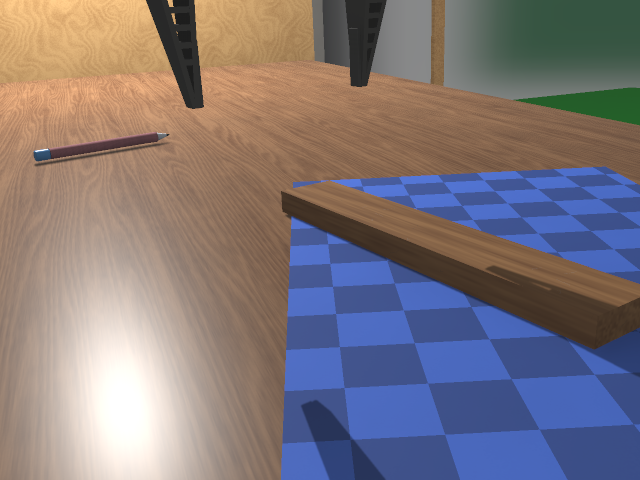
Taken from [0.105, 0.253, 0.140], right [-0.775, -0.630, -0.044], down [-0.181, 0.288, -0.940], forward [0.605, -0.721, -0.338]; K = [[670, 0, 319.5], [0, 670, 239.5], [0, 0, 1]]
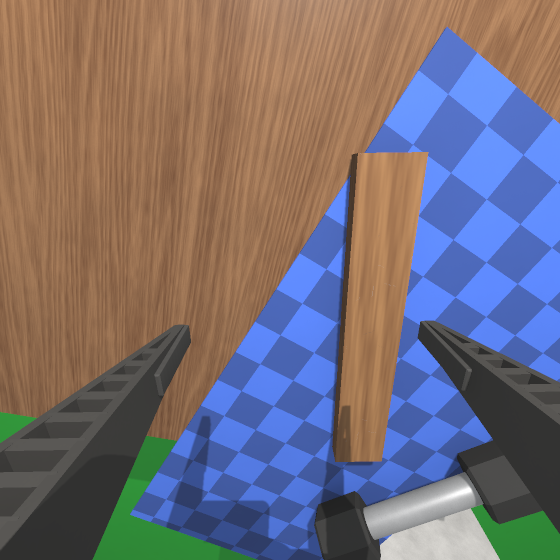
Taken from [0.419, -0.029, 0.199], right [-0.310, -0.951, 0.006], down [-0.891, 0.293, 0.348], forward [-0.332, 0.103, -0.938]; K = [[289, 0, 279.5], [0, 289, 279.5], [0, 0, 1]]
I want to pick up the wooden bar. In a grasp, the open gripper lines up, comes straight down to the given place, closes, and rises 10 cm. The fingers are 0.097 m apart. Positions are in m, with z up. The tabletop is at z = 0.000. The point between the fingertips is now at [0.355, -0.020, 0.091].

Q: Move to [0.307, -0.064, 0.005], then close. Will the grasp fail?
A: No.

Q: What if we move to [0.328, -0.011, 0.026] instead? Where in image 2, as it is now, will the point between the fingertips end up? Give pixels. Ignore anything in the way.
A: [295, 319]

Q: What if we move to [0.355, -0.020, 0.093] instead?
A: [304, 334]

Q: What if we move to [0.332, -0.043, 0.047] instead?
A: [347, 314]
